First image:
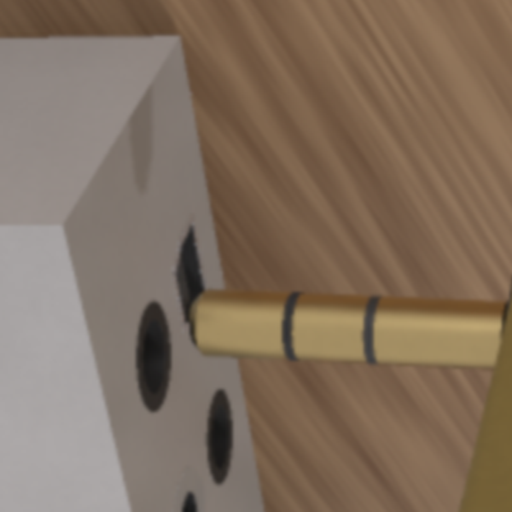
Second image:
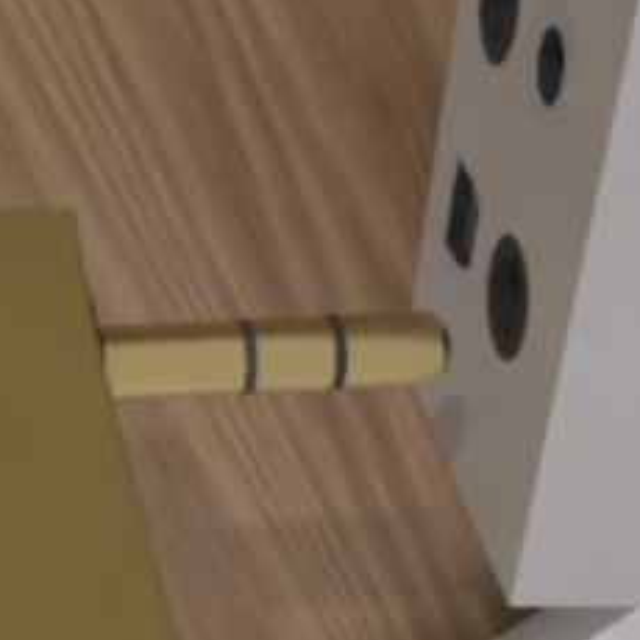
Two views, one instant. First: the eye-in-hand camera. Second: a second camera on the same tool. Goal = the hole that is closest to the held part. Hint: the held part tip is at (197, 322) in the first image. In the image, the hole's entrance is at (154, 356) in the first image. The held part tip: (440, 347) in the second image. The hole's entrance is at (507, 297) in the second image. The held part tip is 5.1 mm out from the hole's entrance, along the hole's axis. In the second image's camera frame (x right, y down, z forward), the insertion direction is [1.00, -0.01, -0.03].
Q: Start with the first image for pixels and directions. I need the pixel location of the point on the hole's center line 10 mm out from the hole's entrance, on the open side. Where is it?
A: (258, 356)
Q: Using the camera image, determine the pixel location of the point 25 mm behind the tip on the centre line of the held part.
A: (462, 333)
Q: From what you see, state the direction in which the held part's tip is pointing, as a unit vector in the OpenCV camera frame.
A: [-0.99, -0.04, 0.10]
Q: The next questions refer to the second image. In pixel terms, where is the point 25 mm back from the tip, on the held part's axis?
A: (147, 361)
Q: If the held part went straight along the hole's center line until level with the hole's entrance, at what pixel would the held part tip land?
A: (501, 346)
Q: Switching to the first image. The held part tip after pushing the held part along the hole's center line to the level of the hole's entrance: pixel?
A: (143, 322)
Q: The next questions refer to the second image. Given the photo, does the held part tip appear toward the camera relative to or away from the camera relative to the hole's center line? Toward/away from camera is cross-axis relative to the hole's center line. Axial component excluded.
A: away
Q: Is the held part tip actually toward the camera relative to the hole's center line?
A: no
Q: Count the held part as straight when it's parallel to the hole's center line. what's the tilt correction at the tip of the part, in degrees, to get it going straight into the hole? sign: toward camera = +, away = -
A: +4.3°
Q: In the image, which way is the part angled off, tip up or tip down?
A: Tip up
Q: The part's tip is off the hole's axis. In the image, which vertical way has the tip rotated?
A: Up
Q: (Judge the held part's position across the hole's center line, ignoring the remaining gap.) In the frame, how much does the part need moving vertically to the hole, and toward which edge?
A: 4.1 mm, toward the top edge
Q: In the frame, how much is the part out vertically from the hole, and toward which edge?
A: 4.1 mm, toward the bottom edge
